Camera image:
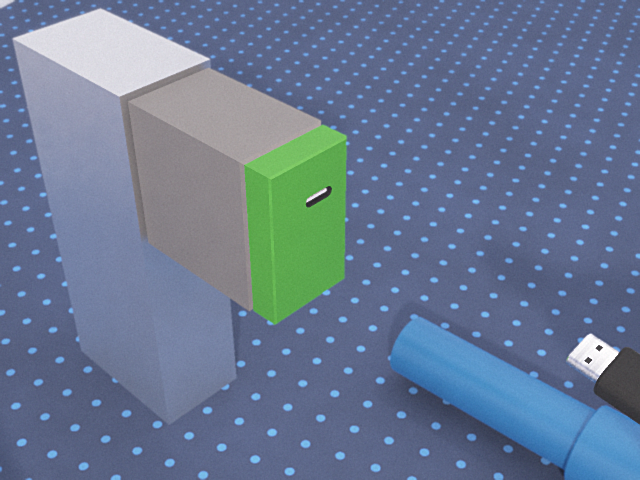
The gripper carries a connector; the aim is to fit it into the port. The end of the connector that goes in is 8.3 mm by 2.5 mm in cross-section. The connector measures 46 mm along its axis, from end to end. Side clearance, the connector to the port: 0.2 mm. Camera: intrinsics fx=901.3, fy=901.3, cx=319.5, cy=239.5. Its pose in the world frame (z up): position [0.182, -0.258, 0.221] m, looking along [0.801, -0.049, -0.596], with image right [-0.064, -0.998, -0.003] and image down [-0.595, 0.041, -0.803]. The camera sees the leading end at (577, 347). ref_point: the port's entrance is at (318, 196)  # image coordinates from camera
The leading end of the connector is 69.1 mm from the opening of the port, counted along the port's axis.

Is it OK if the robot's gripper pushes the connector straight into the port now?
Not yet. Swing the connector's back end 5 degrees toward the top of the picture and 5 degrees to the near side, pivoting on its leading end. Turn it 12 degrees clockwise, as seen from its back end. Shift the connector 2.0 mm toward the top of the picture and 1.8 mm to the near side. Then push it straight in.
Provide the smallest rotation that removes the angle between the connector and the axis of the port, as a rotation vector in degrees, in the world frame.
[-5, 5, 0]
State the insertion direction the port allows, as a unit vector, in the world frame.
[0.74, 0.67, 0.00]
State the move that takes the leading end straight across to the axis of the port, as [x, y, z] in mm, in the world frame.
[0.1, -0.1, 2.7]
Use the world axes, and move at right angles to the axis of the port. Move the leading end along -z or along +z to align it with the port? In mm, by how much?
+z, 2.7 mm
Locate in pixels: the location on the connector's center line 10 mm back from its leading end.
(623, 378)
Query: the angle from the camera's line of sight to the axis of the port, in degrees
55 degrees
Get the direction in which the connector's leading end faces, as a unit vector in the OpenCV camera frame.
[-0.72, -0.51, 0.47]
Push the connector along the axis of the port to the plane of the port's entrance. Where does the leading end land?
(318, 206)
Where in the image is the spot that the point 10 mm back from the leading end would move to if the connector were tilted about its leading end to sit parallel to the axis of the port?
(625, 373)
